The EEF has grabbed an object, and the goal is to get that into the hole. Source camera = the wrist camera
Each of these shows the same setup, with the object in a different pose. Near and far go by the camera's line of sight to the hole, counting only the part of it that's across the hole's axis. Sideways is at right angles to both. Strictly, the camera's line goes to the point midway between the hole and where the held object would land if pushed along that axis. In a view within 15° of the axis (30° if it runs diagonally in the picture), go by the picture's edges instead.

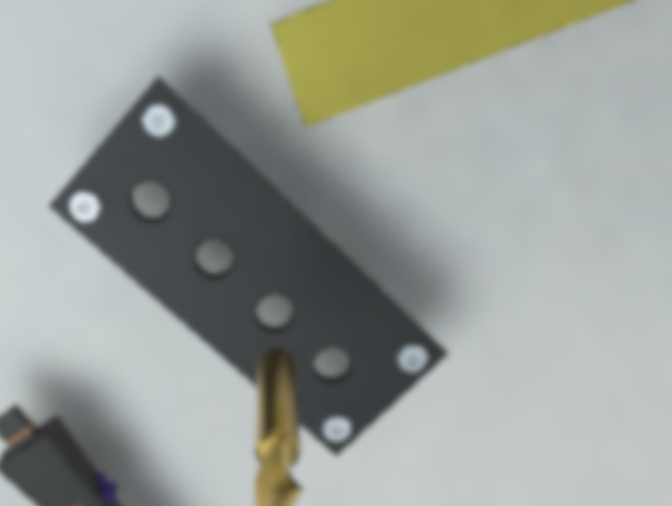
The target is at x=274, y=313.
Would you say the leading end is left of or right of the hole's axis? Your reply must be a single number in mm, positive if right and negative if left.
0.0
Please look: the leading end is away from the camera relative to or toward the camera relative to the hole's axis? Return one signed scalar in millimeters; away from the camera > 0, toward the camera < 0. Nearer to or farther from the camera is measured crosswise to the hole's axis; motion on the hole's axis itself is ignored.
0.0
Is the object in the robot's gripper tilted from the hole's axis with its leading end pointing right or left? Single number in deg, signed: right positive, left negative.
0
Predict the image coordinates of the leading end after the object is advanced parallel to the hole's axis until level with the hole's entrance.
x=274, y=313
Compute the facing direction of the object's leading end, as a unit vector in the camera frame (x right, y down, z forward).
[0.02, -0.43, 0.90]
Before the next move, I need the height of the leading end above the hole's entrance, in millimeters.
28.9 mm

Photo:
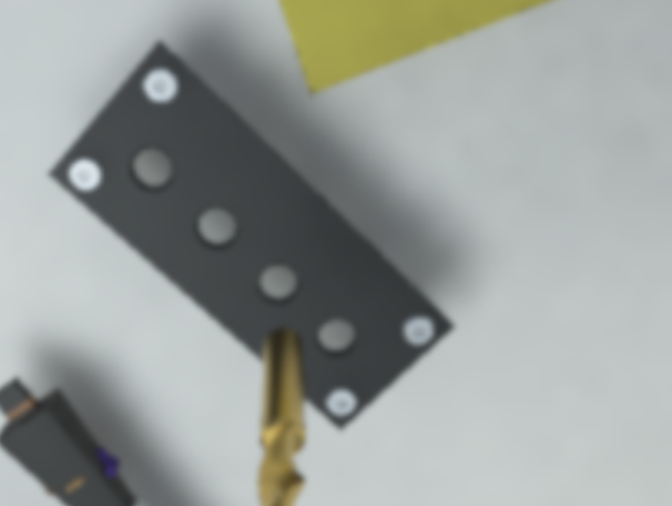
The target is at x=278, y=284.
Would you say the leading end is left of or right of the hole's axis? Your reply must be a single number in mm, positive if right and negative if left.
+0.7
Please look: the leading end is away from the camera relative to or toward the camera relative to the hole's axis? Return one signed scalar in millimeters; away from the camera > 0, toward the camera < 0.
+2.0
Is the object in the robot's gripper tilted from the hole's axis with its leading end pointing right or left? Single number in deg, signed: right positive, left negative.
+1
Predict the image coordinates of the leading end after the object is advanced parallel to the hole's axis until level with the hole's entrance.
x=282, y=293
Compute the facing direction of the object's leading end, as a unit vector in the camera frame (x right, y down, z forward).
[0.03, -0.48, 0.88]
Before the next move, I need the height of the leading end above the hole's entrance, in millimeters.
28.3 mm

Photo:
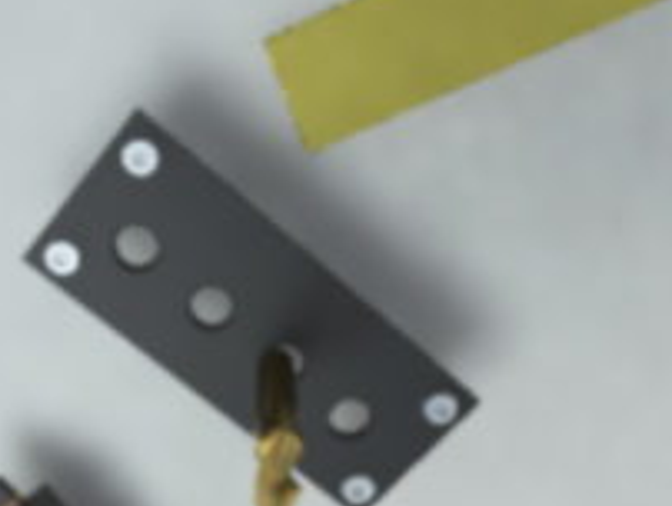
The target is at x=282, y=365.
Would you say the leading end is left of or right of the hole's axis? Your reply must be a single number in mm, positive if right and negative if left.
-1.2
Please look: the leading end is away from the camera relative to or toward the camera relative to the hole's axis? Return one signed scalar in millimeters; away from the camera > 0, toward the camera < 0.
-1.1
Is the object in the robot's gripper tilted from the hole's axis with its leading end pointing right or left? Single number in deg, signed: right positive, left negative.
0
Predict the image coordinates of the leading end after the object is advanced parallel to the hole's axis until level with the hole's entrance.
x=275, y=360
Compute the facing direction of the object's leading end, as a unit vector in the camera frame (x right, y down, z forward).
[0.02, -0.43, 0.90]
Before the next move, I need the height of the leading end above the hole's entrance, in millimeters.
2.1 mm

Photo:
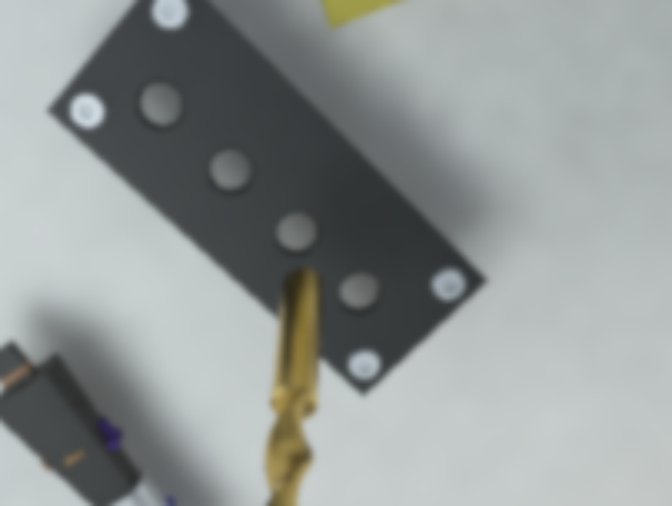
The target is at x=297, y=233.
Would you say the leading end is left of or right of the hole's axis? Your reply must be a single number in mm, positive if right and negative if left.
+0.6
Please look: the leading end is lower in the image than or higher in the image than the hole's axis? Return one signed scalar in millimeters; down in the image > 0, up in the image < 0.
+4.1
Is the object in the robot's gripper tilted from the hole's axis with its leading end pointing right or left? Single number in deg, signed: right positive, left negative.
+4
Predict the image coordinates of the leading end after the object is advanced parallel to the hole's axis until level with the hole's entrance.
x=299, y=255
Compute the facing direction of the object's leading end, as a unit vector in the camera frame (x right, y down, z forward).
[0.08, -0.61, 0.79]
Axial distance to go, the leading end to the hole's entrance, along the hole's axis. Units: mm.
Hard to tell when looking along the axis: roughly 8 to 28 mm. A look from the side would help.

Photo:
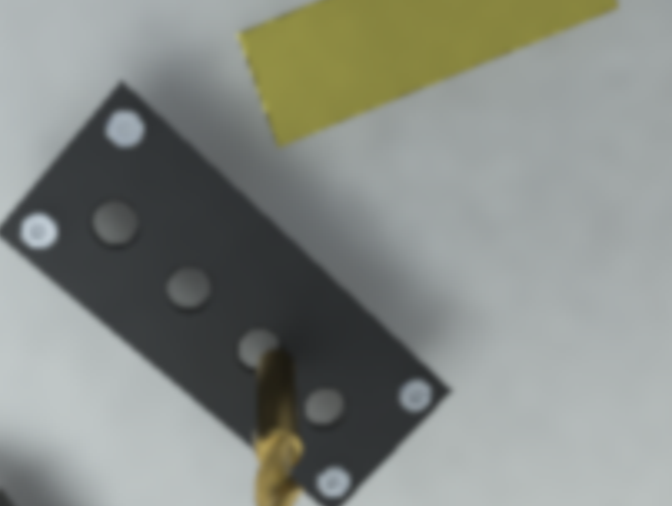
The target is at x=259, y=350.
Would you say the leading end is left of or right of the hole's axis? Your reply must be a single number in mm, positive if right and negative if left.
+1.3
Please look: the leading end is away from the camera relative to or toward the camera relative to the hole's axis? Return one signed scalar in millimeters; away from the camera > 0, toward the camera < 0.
+3.6
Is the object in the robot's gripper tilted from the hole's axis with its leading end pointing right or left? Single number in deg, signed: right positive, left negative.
+10
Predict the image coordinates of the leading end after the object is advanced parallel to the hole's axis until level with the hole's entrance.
x=275, y=363
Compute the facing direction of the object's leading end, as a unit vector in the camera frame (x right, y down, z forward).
[0.02, -0.43, 0.90]
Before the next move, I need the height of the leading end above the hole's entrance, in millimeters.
0.7 mm

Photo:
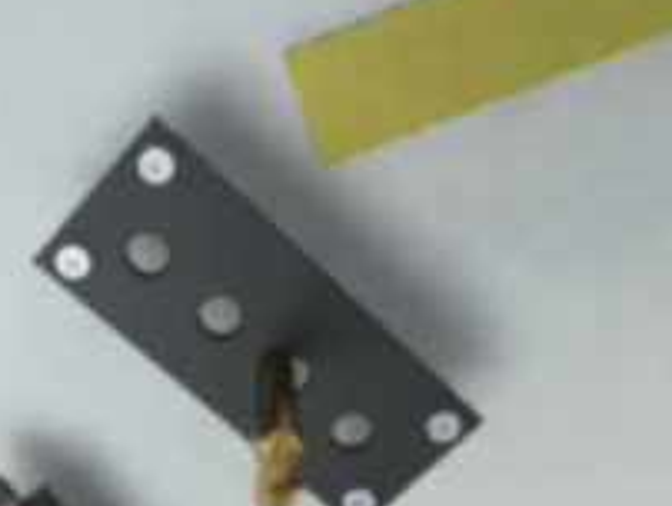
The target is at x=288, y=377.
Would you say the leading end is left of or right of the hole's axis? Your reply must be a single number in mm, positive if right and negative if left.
-2.2
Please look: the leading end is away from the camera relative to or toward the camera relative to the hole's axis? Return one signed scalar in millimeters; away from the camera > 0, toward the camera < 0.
-3.3
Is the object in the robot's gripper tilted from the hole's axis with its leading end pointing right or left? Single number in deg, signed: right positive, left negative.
0
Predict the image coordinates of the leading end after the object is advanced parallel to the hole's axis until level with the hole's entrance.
x=275, y=361
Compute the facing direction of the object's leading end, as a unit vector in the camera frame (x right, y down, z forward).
[0.02, -0.43, 0.90]
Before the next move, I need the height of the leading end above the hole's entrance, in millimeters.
1.4 mm

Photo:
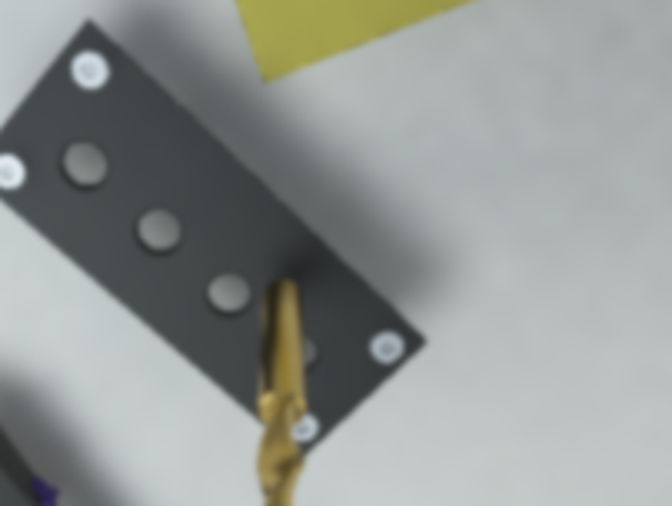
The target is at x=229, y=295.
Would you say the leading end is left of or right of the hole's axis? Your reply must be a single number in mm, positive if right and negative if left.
+9.5
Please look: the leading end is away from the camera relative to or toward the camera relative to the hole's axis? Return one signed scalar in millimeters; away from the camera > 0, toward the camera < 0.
-2.4
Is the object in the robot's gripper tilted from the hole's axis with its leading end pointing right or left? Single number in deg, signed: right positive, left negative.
0
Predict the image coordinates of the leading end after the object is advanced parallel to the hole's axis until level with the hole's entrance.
x=281, y=284
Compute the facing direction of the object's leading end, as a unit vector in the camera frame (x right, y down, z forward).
[0.03, -0.59, 0.81]
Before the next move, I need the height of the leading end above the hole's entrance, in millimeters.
6.5 mm

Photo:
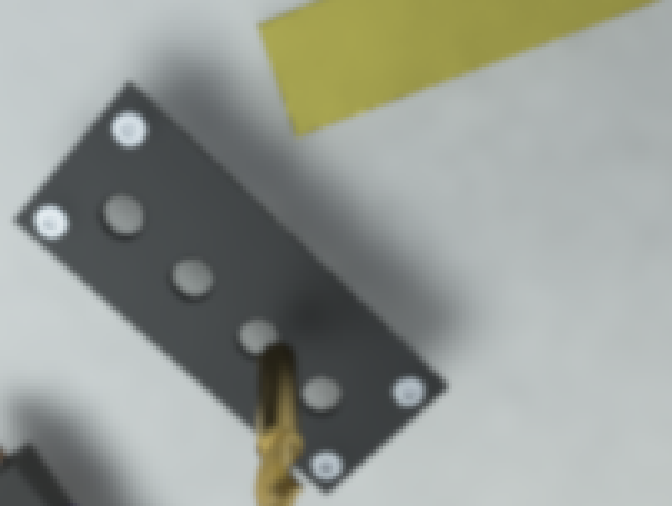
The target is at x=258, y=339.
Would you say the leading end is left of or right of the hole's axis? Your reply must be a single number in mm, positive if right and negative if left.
+4.0
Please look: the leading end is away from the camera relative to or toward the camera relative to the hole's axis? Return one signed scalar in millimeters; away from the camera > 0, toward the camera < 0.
-0.7
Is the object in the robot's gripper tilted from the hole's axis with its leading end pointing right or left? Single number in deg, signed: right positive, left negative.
-3
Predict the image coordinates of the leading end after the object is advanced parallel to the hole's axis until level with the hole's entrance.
x=279, y=339
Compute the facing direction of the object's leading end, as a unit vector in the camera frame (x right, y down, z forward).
[0.02, -0.45, 0.89]
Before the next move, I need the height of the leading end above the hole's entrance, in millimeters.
9.9 mm
